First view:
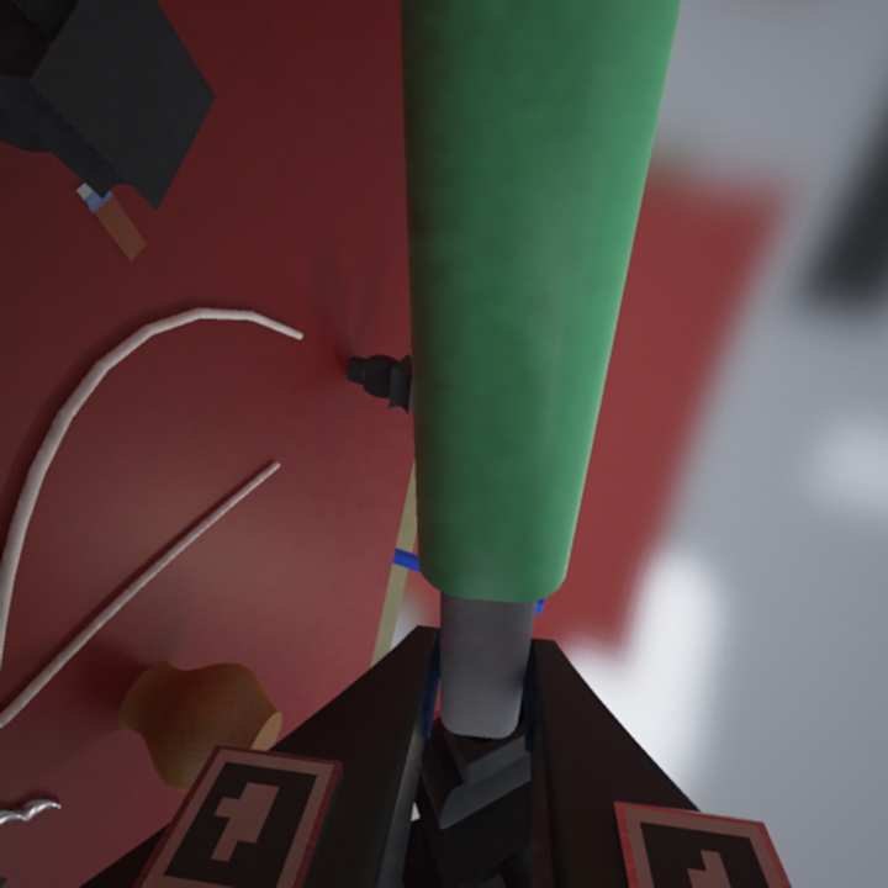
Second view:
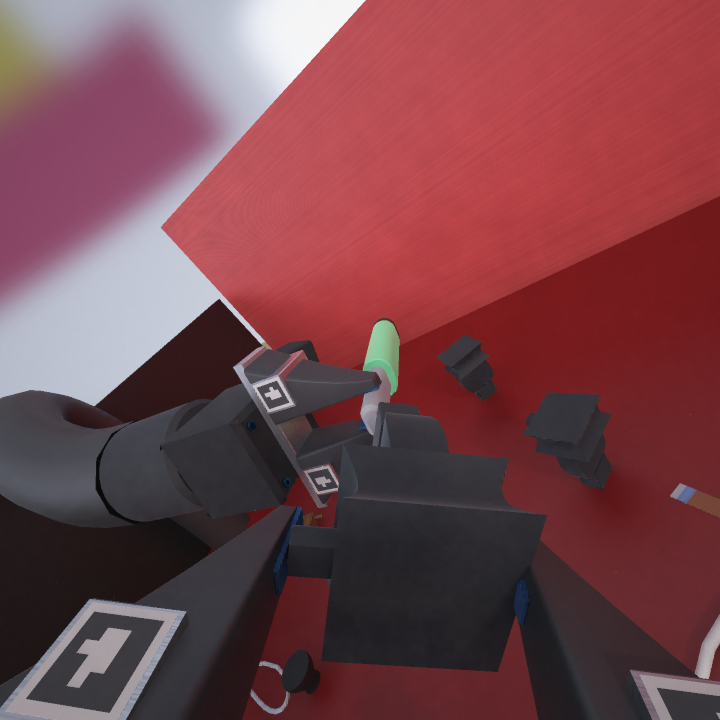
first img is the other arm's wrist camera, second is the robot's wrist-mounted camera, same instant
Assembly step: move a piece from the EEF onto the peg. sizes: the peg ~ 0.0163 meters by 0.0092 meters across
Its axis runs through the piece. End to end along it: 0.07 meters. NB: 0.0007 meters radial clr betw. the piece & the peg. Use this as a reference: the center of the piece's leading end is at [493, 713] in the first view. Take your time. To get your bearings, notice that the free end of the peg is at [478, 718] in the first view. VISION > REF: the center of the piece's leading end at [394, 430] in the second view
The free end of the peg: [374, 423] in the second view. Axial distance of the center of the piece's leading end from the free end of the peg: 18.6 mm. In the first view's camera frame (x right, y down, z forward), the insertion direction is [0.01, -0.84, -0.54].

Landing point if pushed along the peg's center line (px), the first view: [498, 670]
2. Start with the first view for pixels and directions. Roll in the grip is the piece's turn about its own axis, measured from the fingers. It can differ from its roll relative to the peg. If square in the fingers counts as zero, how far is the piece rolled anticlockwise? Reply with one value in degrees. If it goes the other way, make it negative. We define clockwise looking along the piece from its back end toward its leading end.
-6
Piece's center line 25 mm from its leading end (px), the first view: [488, 749]
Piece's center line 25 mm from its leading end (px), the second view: [401, 468]
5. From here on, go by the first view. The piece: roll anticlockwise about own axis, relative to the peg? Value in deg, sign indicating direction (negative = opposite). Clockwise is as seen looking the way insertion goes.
-30
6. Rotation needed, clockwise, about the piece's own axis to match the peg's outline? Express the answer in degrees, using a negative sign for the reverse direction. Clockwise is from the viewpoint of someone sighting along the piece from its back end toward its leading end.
-30
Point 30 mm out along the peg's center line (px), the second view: [368, 465]
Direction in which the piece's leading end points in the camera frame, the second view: [-0.02, -0.31, 0.95]
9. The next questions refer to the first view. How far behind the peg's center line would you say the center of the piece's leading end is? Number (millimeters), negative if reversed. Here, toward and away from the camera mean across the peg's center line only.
11.7
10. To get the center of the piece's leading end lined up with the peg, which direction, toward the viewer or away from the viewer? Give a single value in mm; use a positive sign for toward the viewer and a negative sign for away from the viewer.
11.7
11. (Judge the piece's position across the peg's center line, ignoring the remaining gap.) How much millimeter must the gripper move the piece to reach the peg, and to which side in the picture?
3.3 mm to the left
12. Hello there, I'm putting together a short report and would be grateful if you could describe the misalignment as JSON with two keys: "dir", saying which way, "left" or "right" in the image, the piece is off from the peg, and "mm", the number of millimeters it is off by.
{"dir": "right", "mm": 3.3}
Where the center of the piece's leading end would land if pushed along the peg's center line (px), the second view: [395, 406]
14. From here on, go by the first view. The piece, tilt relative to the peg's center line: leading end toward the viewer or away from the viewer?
Toward
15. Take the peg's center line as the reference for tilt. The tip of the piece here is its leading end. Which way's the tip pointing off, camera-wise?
Toward the camera.
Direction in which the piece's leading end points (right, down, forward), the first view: [0.00, -0.77, -0.64]
